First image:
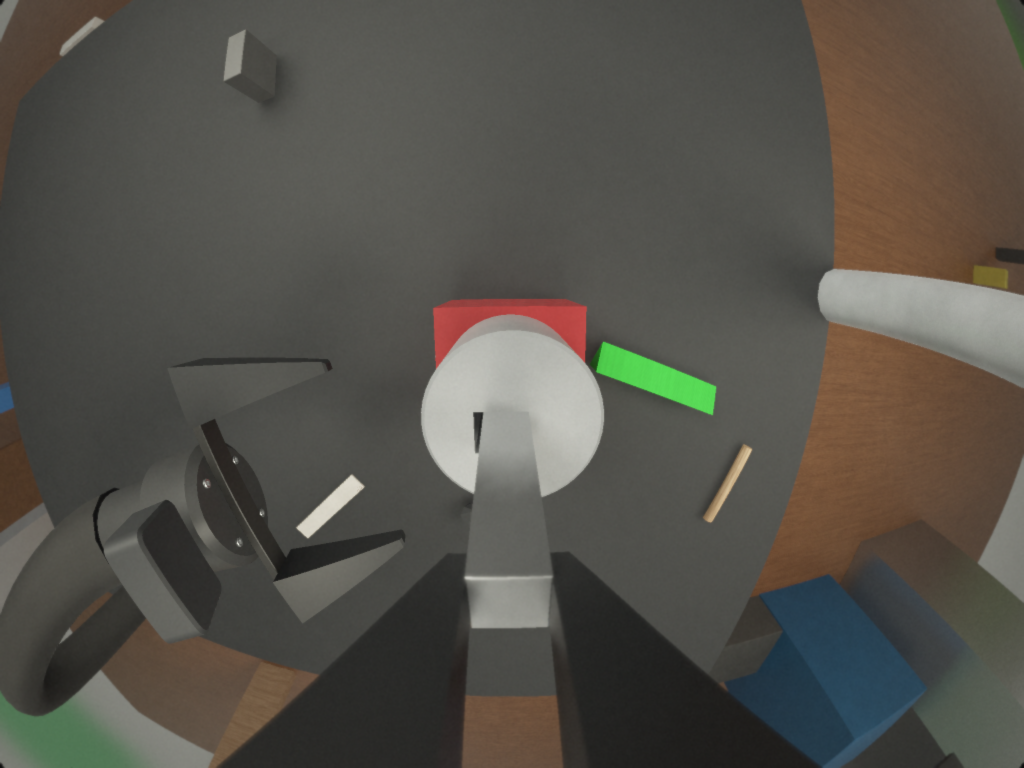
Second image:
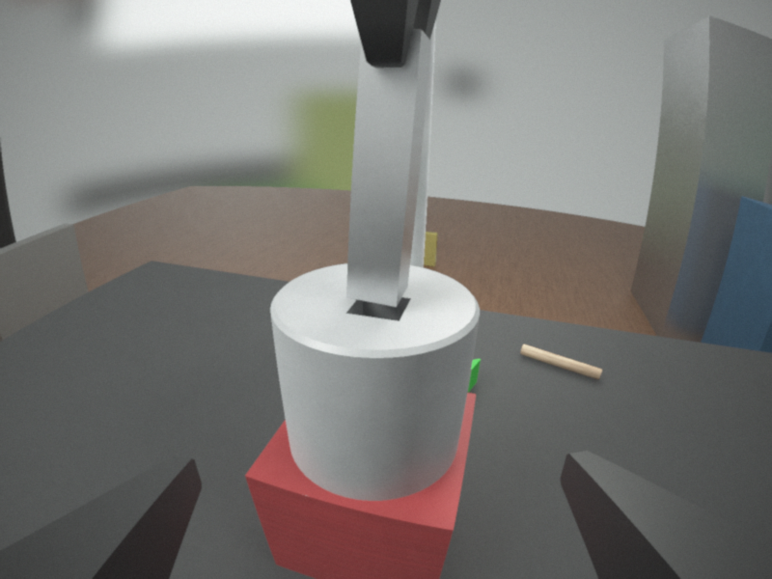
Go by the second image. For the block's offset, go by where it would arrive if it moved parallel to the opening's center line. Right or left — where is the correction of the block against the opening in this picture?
Right
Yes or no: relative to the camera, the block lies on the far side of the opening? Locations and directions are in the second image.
Yes
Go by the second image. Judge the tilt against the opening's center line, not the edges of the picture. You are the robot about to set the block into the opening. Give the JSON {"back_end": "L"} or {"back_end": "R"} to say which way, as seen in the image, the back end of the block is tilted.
{"back_end": "R"}
